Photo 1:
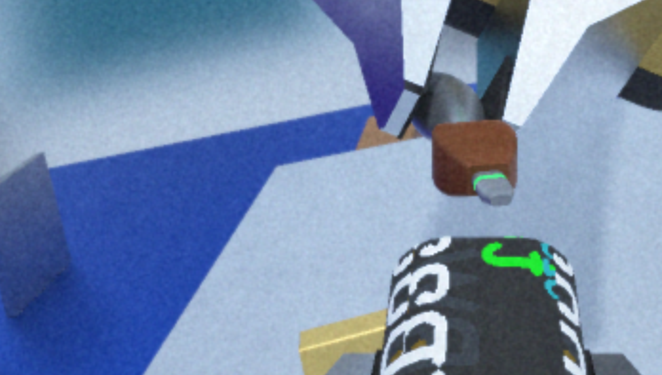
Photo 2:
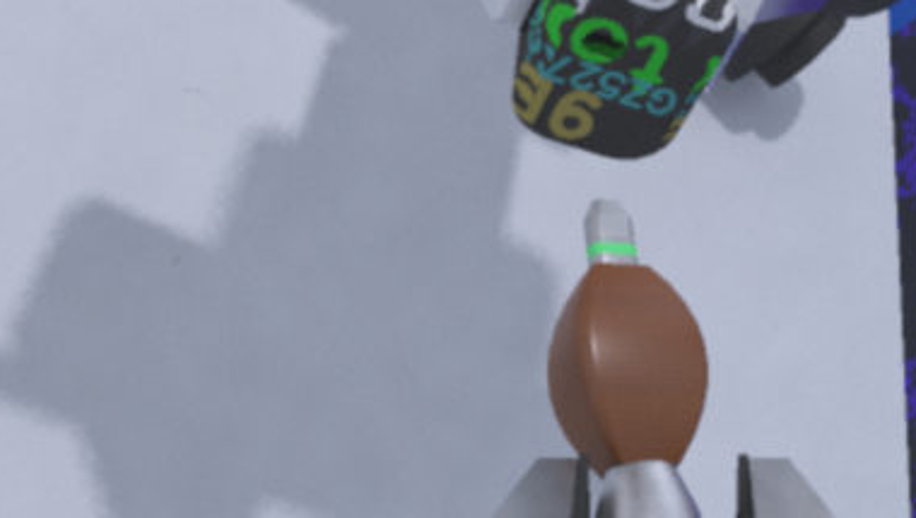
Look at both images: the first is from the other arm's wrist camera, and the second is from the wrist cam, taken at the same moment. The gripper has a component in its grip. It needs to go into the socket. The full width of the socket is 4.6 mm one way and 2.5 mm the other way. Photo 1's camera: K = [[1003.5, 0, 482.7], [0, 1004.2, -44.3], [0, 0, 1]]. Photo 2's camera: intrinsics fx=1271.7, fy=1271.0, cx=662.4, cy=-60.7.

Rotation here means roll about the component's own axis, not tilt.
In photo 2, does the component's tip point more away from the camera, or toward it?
away
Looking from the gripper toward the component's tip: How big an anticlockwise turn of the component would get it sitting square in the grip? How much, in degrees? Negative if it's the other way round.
24
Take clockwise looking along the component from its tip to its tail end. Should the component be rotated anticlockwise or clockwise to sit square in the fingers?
clockwise
